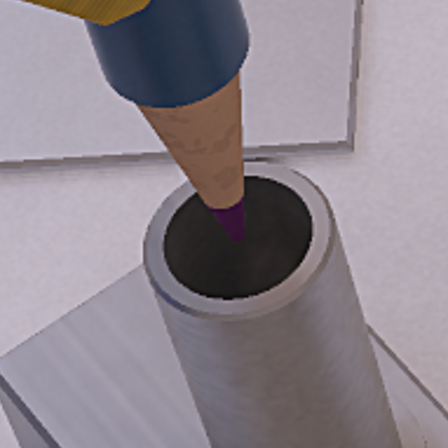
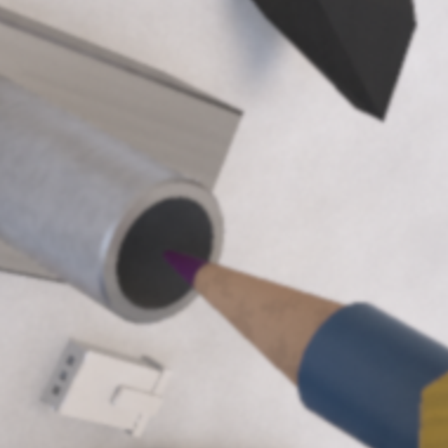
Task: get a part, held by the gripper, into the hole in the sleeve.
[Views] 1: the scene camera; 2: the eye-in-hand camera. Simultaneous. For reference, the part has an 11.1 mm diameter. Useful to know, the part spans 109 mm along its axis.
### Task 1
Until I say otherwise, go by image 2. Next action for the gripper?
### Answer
It's lined up and straight, so push it straight in.
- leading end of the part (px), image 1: (237, 236)
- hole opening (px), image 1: (238, 237)
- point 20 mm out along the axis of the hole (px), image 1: (186, 83)
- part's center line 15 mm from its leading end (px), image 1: (199, 122)
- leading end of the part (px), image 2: (167, 254)
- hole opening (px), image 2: (166, 254)
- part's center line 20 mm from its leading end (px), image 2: (310, 339)
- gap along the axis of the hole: 0.000 m
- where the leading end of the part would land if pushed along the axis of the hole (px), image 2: (166, 254)
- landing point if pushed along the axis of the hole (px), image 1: (238, 237)
